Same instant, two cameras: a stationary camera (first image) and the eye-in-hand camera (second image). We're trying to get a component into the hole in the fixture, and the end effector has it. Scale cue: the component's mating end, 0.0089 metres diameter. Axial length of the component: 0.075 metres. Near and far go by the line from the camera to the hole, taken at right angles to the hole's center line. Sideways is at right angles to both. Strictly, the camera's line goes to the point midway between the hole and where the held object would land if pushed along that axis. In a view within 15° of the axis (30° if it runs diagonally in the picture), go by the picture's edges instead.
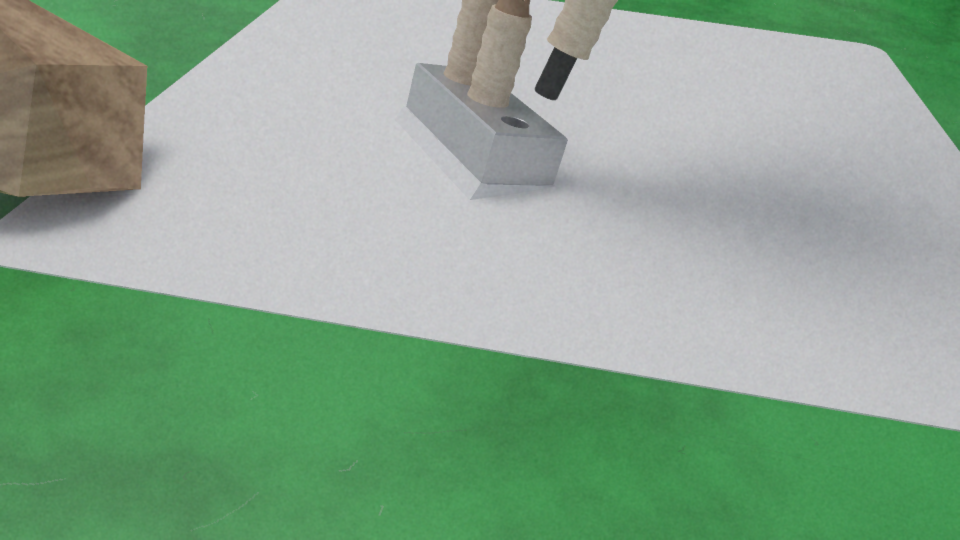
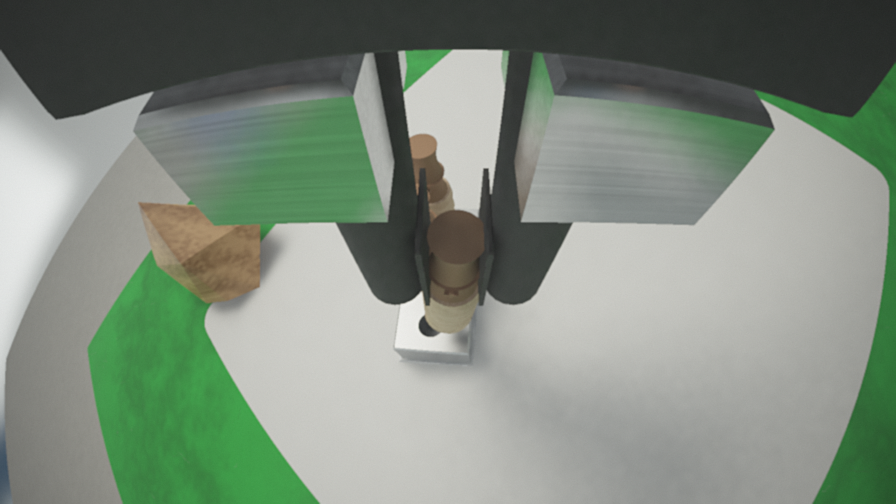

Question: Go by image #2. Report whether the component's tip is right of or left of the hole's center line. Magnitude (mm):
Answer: Right, 6 mm

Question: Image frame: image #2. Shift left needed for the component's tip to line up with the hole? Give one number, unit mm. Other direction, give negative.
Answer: 6

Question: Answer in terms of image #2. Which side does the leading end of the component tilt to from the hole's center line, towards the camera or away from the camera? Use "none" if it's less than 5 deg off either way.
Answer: Away

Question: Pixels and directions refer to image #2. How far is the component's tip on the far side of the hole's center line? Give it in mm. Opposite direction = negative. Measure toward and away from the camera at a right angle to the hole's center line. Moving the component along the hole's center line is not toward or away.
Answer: -5

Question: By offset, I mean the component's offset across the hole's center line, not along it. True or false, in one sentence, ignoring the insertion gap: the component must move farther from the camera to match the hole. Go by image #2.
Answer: True, it must move farther from the camera.

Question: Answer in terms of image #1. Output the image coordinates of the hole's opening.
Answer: [515, 122]

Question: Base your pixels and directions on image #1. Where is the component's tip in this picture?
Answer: [545, 94]

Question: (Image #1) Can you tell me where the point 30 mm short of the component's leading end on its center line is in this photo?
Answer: [584, 14]

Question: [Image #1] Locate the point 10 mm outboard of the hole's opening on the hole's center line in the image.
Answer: [523, 95]

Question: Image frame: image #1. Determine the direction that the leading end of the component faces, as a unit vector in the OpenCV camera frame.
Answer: [-0.40, 0.81, 0.43]

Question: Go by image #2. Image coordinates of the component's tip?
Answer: [447, 321]

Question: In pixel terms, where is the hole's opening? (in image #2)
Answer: [430, 325]

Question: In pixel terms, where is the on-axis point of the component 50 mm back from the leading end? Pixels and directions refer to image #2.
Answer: [452, 278]

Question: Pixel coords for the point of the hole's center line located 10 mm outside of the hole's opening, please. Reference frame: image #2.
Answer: [426, 317]

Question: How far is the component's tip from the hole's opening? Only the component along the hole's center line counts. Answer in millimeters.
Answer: 12 mm

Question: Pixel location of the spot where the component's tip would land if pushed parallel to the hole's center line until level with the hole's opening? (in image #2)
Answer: [450, 329]

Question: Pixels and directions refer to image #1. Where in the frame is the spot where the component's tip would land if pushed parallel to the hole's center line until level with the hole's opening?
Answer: [536, 125]
